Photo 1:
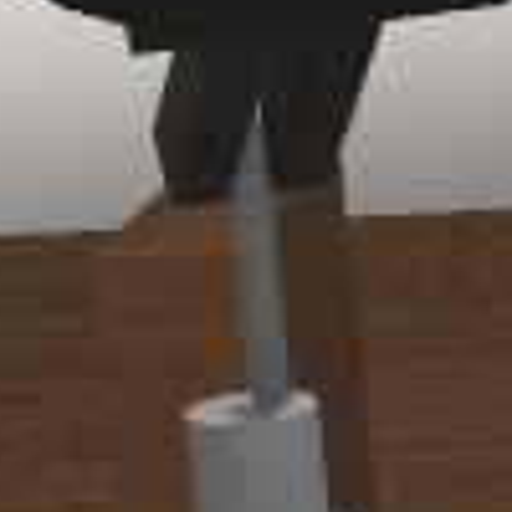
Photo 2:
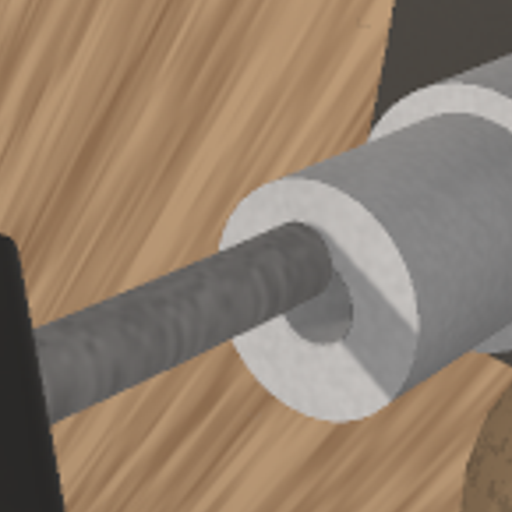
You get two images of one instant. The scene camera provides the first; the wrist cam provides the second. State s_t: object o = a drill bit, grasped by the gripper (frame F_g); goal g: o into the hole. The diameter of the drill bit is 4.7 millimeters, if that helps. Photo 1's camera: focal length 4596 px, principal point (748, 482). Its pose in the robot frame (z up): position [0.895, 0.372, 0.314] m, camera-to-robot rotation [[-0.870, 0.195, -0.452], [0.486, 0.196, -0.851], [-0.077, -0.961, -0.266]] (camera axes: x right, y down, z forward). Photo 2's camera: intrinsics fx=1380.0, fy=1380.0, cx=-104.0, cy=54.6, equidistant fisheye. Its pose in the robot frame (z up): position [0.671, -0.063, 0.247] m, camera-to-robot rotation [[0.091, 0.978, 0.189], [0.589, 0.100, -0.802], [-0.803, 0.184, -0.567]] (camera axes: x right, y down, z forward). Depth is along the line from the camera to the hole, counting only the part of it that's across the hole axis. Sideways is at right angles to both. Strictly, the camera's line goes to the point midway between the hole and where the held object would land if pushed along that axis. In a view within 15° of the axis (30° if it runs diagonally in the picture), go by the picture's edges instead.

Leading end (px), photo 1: (271, 401)
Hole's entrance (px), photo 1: (250, 407)
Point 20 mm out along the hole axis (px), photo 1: (232, 239)
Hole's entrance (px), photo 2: (312, 302)
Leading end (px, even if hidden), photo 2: (305, 257)
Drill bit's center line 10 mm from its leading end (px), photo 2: (192, 309)
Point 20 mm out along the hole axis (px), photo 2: (68, 421)
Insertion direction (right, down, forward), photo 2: [0.80, -0.18, 0.57]
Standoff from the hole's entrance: 0.2 mm
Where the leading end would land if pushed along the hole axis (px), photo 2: (306, 256)
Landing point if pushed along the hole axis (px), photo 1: (271, 402)
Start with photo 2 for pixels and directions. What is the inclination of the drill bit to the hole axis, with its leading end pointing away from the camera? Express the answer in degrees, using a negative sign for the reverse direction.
0
